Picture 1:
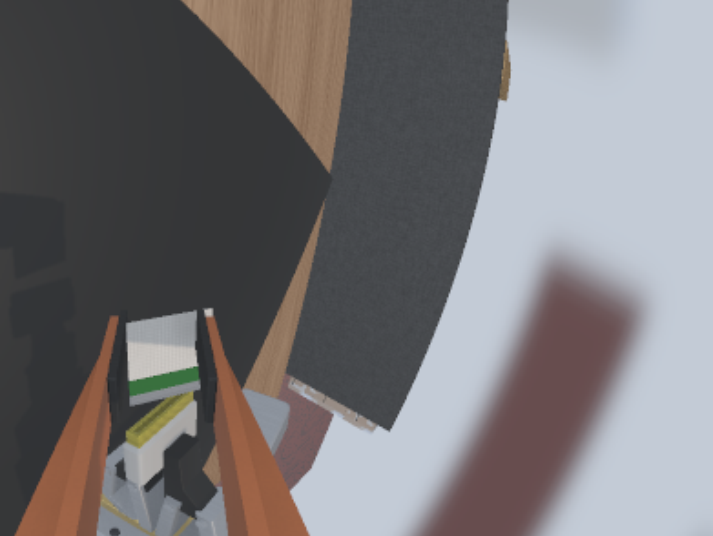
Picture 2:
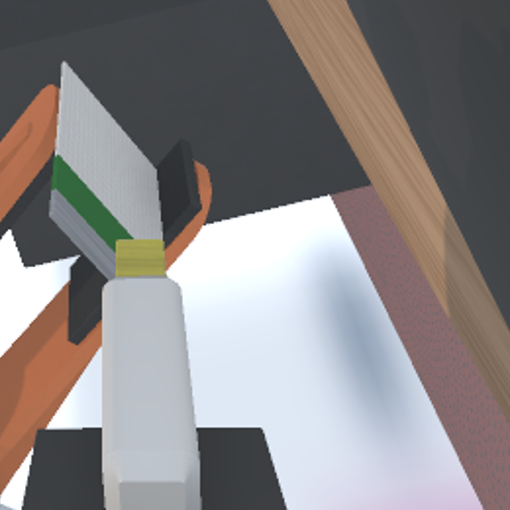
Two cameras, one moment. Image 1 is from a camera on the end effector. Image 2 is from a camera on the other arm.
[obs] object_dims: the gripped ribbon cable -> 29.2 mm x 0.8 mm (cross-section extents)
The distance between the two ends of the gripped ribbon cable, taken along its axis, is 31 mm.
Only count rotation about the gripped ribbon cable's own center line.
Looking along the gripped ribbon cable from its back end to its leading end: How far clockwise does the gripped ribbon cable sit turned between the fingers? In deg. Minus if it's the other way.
-22
